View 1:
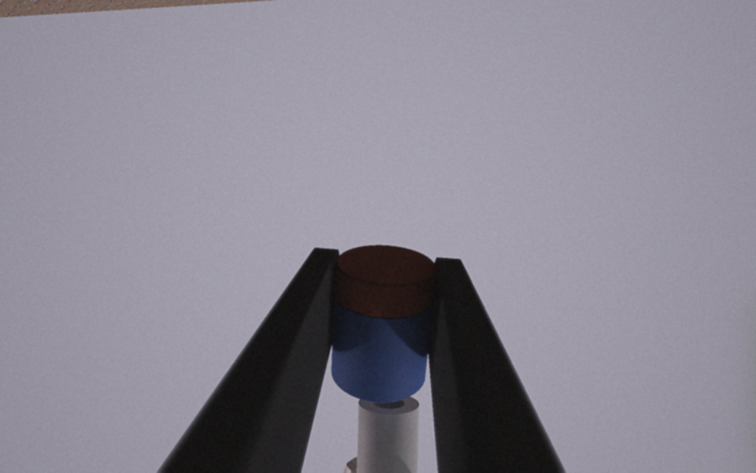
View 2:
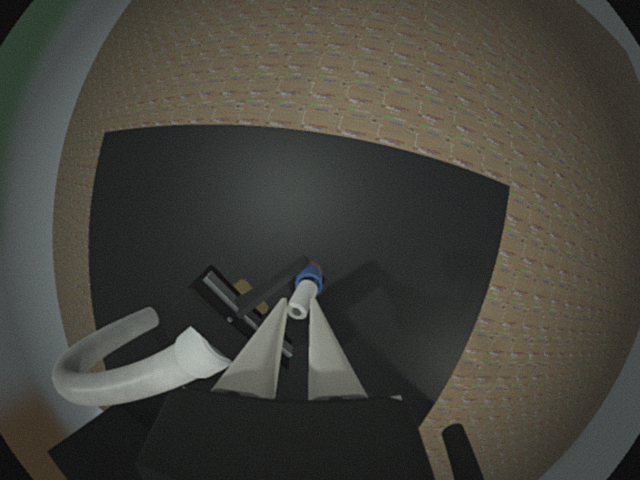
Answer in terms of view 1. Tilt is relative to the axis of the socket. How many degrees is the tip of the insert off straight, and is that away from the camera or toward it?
19.4°, away from the camera
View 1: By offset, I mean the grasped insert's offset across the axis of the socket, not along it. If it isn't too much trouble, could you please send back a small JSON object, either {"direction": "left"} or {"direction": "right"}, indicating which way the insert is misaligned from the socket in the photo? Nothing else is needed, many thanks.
{"direction": "right"}
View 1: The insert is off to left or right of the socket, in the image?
Right
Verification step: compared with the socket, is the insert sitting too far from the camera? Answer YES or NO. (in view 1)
YES
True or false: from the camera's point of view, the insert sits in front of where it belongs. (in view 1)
False
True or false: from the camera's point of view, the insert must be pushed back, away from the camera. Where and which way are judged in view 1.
False
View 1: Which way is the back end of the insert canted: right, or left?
It's canted right.
